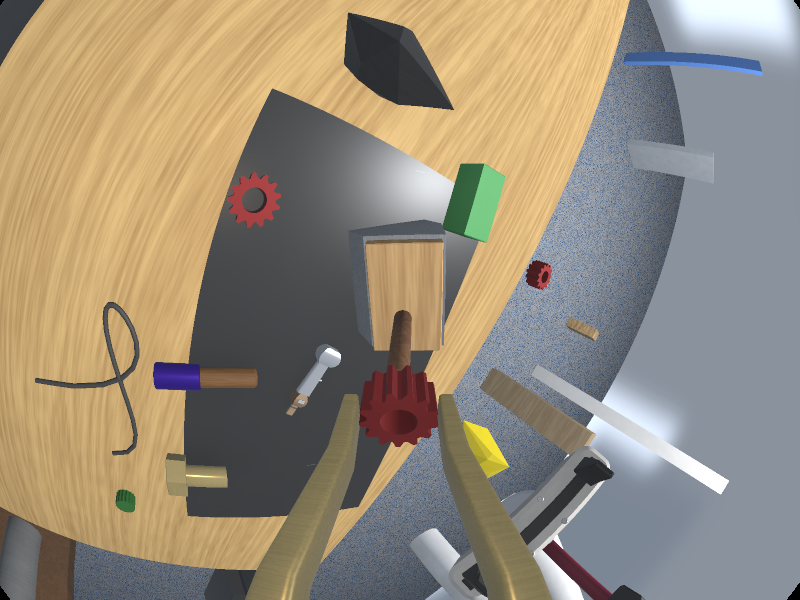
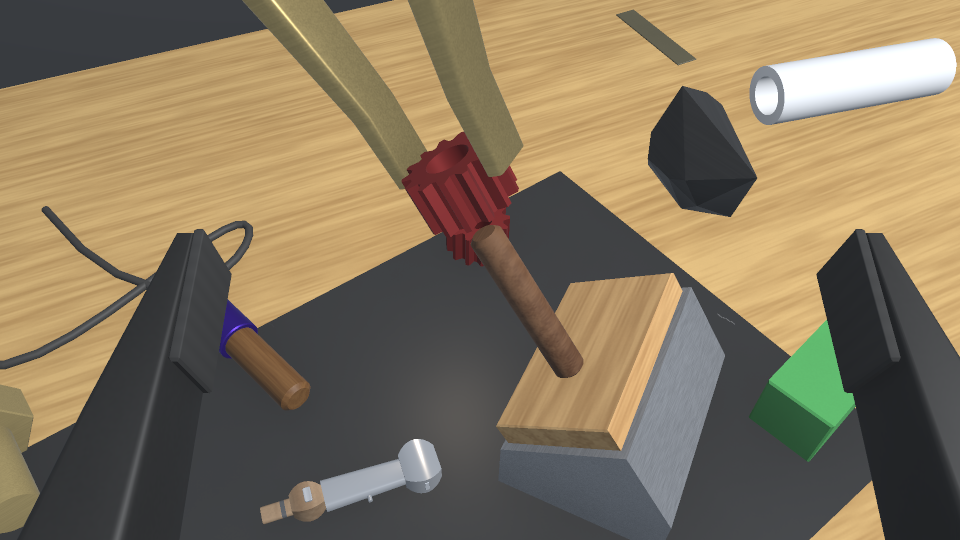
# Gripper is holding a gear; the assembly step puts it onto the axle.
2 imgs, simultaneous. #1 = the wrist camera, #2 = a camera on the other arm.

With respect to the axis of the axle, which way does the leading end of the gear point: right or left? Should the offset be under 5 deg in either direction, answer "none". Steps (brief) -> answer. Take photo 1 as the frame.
Leading end at (398, 393)
10 mm back along its center line: (398, 409)
If it were straight, that would be at (397, 409)
The difference has a component of 1.3 px right
At about 2.48 px/mm, that's 1.3 / 2.48 = 0.5 mm
Its back end leans asin(0.5 / 10) = 3° that way, so its leading end points left
Answer: none
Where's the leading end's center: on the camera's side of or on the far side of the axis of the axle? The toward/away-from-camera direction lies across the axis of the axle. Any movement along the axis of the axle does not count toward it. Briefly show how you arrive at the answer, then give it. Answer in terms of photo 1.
Photo 1: leading end at (398, 393), axle at (397, 381)
Photo 2: leading end at (473, 204), axle at (483, 233)
Let g be the gap along the axis, d the offset away from photo 1's camera, and s the offset to the right in photo 1
s ≈ 1.2 mm
In photo 1 it looks 5.1 mm out along the axis: 0.64 g + 0.77 d - 0.01 s = 5.1
In photo 2 it looks 9.1 mm out along the axis: 0.9 g - 0.28 d - 0.34 s = 9.1
Solving: g = 10.0 mm, d = -1.7 mm
Answer: Camera's side
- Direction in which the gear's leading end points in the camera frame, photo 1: [0.00, -0.40, 0.92]
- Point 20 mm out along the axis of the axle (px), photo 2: (451, 183)
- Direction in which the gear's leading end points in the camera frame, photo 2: [0.45, 0.74, 0.50]
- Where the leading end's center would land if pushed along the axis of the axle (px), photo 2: (489, 229)
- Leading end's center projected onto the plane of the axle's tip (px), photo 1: (400, 378)
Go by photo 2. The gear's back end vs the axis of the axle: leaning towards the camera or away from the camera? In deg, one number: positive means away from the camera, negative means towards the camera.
-2
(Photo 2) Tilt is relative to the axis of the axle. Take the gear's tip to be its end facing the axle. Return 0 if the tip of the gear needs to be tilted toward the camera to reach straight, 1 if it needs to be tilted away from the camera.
0
